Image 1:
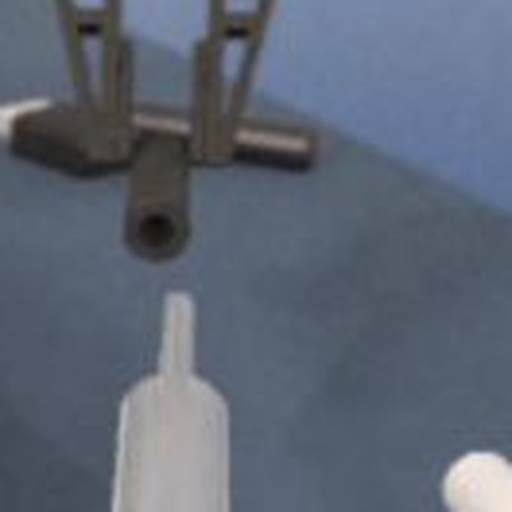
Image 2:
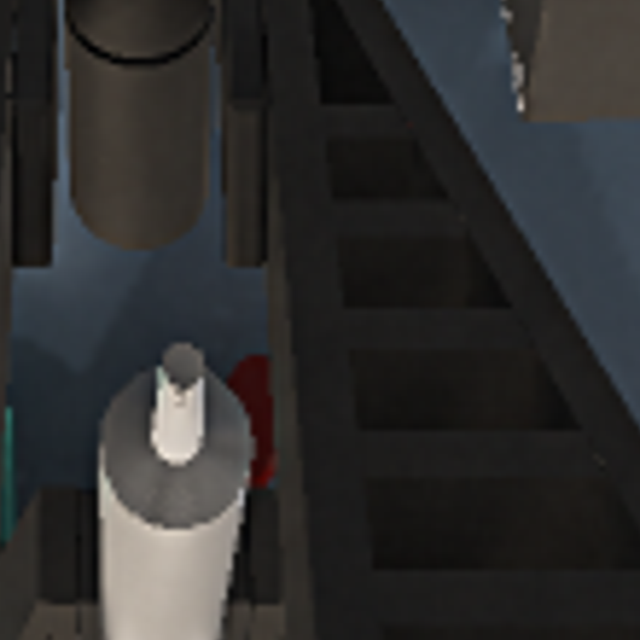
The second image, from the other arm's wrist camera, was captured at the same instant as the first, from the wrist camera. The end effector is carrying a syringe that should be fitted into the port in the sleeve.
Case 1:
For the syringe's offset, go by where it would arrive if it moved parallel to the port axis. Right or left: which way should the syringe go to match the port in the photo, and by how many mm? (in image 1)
Left, 3.4 mm

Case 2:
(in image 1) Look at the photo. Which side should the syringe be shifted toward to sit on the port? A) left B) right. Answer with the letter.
A

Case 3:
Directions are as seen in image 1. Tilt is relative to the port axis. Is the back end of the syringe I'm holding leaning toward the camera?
No.

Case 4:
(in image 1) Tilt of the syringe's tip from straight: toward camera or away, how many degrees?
Toward, 12°

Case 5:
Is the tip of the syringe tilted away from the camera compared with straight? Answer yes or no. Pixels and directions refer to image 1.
no
